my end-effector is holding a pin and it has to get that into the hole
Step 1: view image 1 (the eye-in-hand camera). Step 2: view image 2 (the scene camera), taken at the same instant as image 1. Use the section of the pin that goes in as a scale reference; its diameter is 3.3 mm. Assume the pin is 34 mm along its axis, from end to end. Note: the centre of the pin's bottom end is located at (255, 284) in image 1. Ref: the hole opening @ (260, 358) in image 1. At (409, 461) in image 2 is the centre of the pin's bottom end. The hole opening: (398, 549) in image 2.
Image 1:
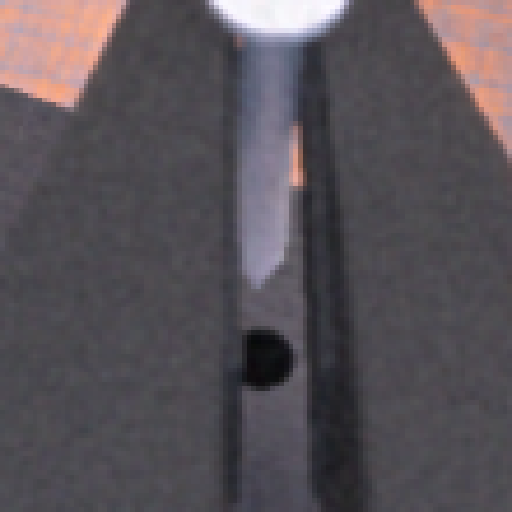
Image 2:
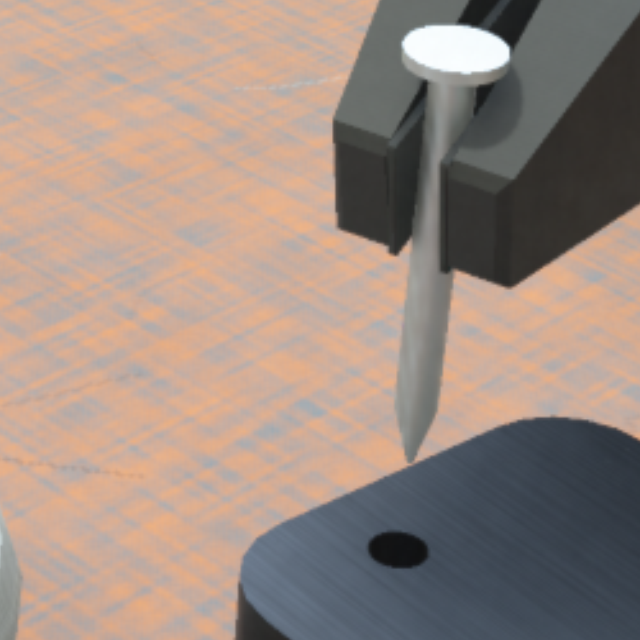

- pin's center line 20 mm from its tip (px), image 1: (267, 122)
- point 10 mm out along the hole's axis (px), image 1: (266, 295)
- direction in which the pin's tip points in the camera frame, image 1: [-0.02, 0.58, 0.81]
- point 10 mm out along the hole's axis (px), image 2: (410, 443)
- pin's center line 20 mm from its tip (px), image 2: (436, 229)
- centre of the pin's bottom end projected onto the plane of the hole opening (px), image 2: (398, 560)
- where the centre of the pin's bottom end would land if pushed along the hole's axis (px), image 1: (251, 343)

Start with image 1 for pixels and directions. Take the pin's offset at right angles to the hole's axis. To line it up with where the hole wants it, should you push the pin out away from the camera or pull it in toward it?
Pull in

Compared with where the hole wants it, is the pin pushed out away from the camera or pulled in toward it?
Pushed out

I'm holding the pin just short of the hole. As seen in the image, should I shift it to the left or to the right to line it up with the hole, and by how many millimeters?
To the right, 0.7 mm

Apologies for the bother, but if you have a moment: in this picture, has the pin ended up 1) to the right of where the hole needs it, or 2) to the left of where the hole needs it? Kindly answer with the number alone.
2
